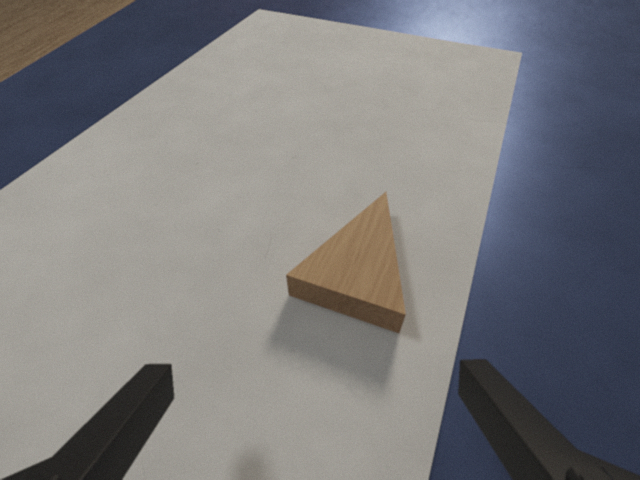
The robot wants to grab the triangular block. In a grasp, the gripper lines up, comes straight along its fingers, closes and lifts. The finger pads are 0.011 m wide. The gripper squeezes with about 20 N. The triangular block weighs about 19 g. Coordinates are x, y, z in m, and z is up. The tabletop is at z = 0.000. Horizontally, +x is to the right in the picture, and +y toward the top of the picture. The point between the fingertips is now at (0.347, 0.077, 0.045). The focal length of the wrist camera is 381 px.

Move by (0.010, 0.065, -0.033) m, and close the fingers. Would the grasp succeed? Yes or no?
Yes

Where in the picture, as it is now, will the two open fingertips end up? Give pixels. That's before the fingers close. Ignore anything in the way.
(251, 265) and (429, 263)

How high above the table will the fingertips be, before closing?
0.012 m

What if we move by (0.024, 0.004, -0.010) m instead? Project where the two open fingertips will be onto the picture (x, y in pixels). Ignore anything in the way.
(262, 378) and (523, 374)

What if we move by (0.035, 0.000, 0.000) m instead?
(293, 381) and (579, 377)

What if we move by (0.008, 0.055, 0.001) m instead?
(228, 236) and (445, 233)

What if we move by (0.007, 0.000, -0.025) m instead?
(215, 408) and (458, 404)

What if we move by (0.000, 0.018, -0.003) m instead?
(189, 328) and (443, 325)

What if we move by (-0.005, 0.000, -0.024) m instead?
(180, 407) and (425, 404)
